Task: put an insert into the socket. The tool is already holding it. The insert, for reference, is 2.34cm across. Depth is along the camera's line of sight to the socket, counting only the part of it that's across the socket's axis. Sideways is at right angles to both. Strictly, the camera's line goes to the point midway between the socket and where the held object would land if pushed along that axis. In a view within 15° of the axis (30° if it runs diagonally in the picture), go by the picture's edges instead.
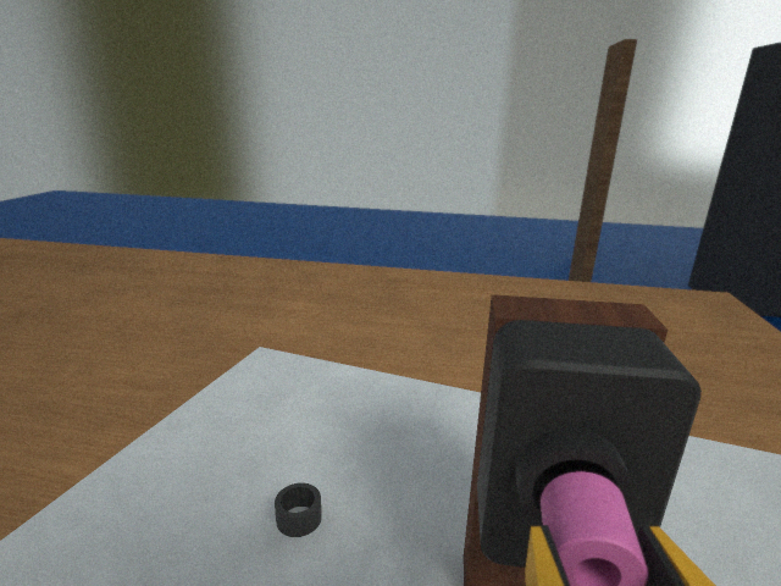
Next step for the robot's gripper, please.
Tilt the insert's back end 4° to the right and 3° away from the viewer, pivoting on its leading end. Shift the insert 1 mm to the left and 3 mm toward the viewer. Then guide it straight in.
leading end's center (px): [582, 504]
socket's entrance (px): [574, 492]
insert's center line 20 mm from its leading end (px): [594, 561]
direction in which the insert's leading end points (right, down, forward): [0.20, -0.34, 0.92]
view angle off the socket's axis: 45°
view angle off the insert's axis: 43°
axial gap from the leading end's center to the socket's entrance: 2 mm
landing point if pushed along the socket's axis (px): [580, 498]
